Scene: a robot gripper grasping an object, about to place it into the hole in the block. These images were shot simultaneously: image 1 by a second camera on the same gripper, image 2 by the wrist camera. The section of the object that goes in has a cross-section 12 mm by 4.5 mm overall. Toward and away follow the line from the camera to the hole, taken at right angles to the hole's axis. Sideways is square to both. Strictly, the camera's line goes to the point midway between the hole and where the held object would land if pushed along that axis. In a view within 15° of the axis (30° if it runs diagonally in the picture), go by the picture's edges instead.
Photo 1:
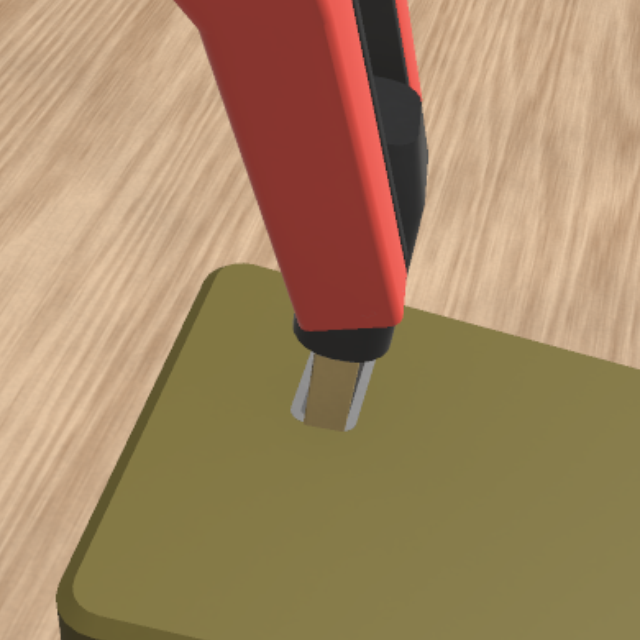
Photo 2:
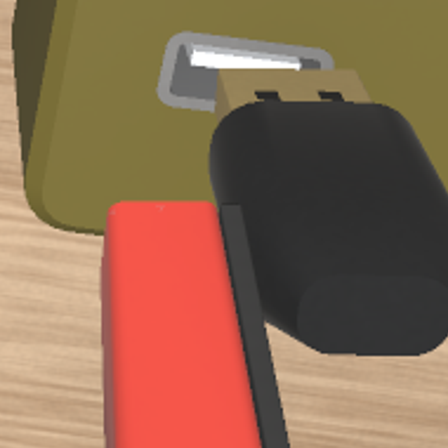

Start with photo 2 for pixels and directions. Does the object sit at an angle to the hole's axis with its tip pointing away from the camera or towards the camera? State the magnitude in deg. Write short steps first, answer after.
If it were straight, the object would be seen about 29° from end-on
It's seen about 27° from end-on
Its tail end leans 29 - 27 = 2° towards the camera, so its tip points away from the camera
Final answer: away, 2°
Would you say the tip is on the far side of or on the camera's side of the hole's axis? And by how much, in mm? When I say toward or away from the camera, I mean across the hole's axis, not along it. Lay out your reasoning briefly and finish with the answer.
Photo 2: tip at (284, 91), hole at (244, 77)
Photo 1: tip at (328, 391), hole at (335, 380)
Let g be the gap along the axis, d the offset away from photo 2's camera, and s the offset to the right in photo 2
s ≈ 2.8 mm
In photo 2 it looks 2.3 mm out along the axis: 0.47 g + 0.88 d - 0.02 s = 2.3
In photo 1 it looks -1.3 mm out along the axis: 0.71 g - 0.29 d - 0.64 s = -1.3
Solving: g = 1.5 mm, d = 1.9 mm
Final answer: far side, 1.9 mm
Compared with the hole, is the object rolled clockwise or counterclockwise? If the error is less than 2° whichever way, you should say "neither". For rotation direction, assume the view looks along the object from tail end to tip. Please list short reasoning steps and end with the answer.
Across its tip, its midline runs from (215, 90) to (354, 92)
Matched to the hole, that would run from (217, 81) to (352, 100)
So it's rolled about 7° counterclockwise
Final answer: counterclockwise
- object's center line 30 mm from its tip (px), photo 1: (374, 164)
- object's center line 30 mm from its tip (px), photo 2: (357, 271)
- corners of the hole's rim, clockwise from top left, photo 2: (179, 42), (322, 60), (309, 112), (168, 94)
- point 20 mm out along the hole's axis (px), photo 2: (287, 193)
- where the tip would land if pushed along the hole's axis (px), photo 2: (281, 83)
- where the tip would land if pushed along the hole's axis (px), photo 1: (327, 400)
